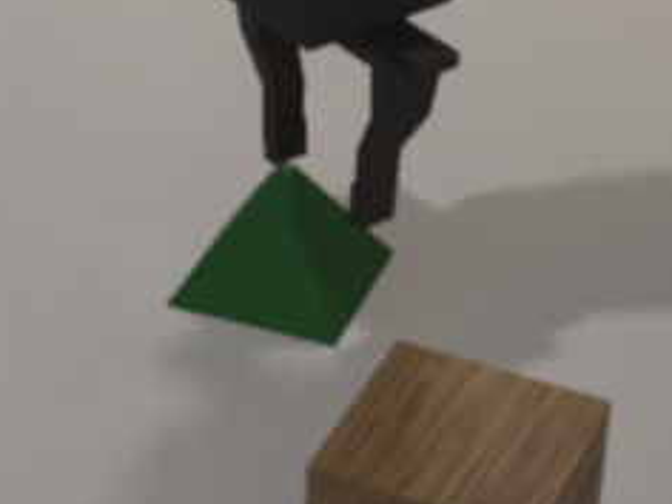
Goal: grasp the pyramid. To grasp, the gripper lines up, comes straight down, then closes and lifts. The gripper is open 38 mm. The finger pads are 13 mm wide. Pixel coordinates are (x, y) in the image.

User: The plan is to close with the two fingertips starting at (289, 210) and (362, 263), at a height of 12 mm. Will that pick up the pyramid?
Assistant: No.
